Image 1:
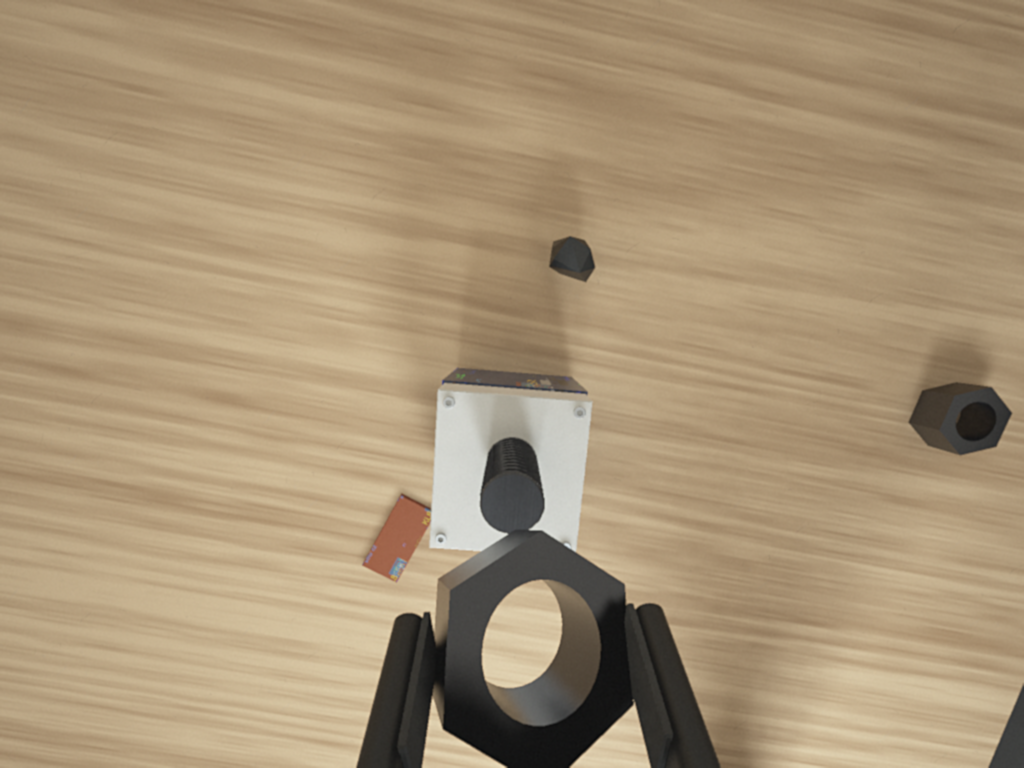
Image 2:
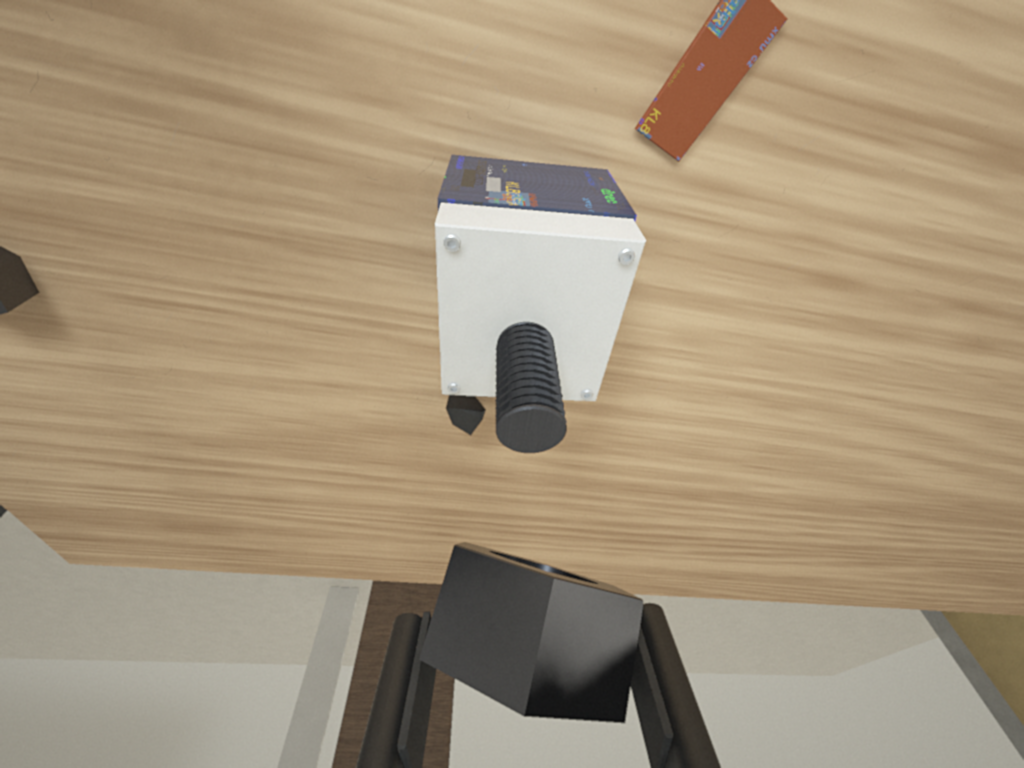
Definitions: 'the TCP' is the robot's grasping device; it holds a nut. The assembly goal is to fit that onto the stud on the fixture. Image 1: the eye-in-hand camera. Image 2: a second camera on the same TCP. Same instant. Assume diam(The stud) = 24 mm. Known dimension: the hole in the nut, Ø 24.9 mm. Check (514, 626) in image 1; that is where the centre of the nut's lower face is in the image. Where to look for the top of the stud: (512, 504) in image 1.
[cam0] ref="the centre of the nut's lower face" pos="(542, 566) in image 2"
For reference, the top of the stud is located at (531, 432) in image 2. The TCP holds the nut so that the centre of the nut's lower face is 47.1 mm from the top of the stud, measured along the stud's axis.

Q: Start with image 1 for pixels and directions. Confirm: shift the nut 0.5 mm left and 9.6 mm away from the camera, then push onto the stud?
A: No. That move goes the wrong way. Tilt the nut's rear end 16° left and 27° away from the camera, pivoting on its leading end. Shift the nut 0.5 mm left and 9.6 mm towards the camera. Then push it straight on.
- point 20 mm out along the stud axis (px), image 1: (512, 533)
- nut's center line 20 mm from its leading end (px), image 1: (543, 648)
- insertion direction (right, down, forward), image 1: [-0.01, -0.15, 0.99]
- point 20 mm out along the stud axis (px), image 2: (535, 486)
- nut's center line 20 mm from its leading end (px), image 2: (518, 669)
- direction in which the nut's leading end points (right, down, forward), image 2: [0.26, -0.90, 0.34]
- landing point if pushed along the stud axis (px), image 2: (530, 412)
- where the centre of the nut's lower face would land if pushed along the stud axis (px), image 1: (513, 530)
